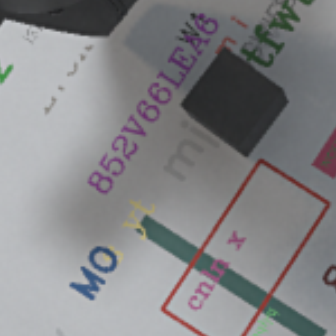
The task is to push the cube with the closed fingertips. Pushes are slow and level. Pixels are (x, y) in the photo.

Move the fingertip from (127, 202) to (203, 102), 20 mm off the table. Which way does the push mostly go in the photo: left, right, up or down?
up

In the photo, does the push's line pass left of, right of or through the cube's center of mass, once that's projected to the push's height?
Left of it

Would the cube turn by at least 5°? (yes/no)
yes
